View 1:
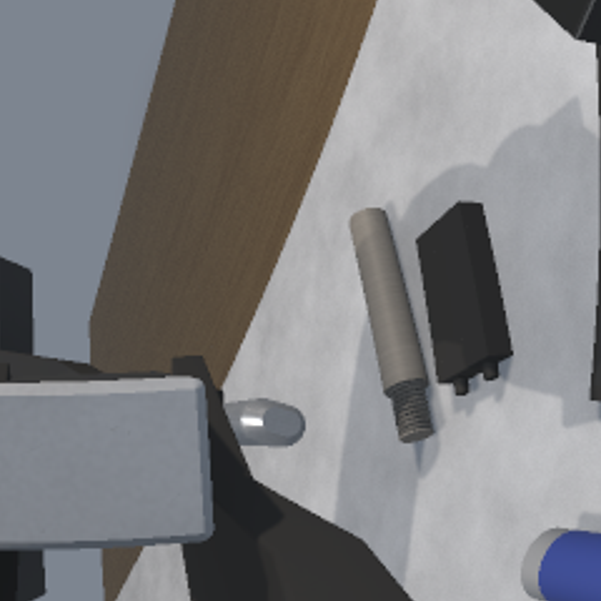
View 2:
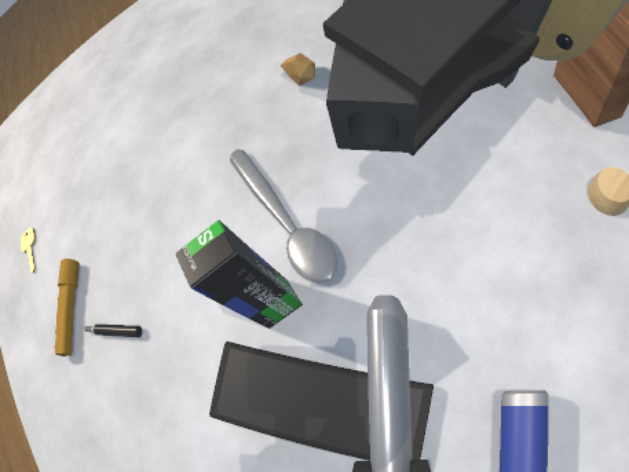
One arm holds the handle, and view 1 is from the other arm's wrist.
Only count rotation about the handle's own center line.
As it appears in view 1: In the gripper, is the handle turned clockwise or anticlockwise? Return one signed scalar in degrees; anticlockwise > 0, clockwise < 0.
-22
